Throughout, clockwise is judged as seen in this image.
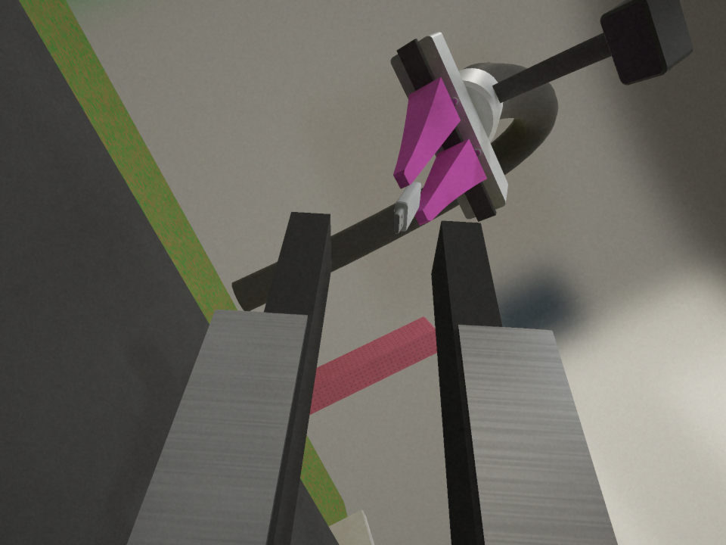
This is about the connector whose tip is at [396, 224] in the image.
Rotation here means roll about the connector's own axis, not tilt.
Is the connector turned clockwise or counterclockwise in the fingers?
clockwise

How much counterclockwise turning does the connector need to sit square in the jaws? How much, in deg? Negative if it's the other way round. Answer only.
31
